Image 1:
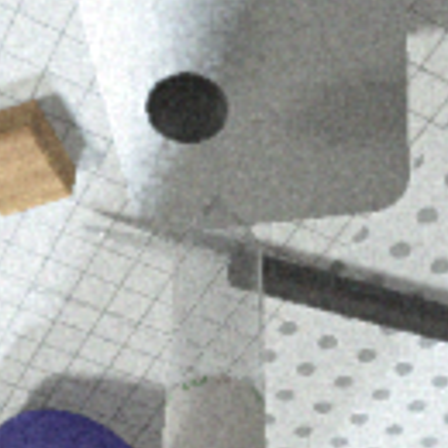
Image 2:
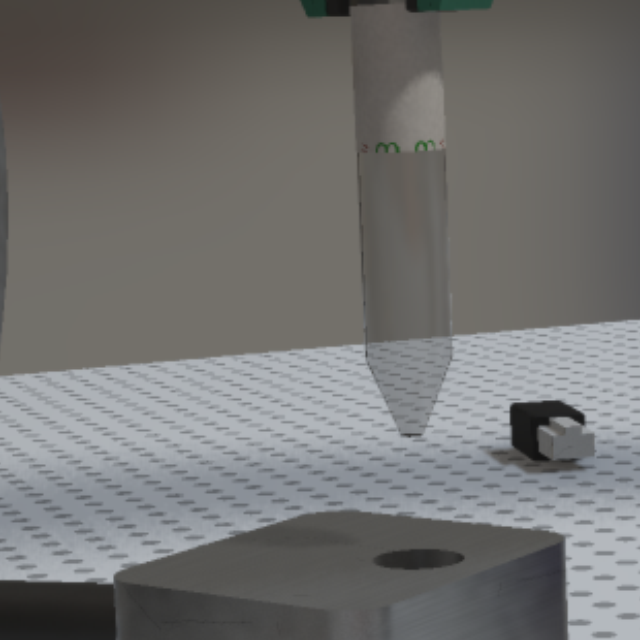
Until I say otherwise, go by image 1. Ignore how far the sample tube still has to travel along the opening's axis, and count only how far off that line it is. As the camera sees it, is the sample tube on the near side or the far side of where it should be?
the far side

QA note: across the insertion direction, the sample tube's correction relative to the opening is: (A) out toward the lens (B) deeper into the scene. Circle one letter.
A

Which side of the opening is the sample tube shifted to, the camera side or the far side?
The far side, 4.7 mm.

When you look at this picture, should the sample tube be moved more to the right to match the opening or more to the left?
left
